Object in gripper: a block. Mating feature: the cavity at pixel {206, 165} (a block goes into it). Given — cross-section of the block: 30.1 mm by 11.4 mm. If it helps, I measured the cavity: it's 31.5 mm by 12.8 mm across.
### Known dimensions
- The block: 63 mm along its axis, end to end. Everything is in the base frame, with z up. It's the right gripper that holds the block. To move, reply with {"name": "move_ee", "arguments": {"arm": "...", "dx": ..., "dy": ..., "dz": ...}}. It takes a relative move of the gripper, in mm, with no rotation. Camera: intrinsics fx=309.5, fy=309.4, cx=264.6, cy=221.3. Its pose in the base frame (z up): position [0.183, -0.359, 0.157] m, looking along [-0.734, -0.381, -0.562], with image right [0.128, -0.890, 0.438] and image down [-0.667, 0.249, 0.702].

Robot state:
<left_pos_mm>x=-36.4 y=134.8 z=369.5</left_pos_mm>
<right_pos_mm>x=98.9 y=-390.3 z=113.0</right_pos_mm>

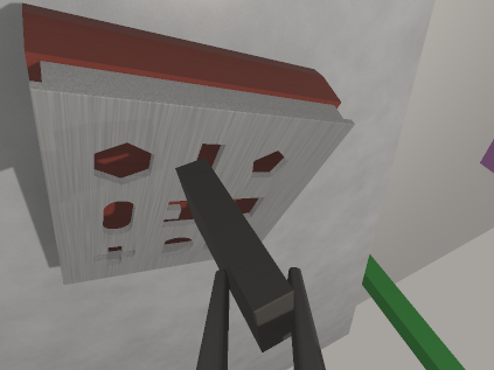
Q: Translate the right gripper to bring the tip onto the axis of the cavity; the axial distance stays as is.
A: {"name": "move_ee", "arguments": {"arm": "right", "dx": -27.3, "dy": -14.7, "dz": -4.8}}
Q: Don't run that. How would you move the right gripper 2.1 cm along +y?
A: {"name": "move_ee", "arguments": {"arm": "right", "dx": 0.0, "dy": 21.0, "dz": 0.0}}
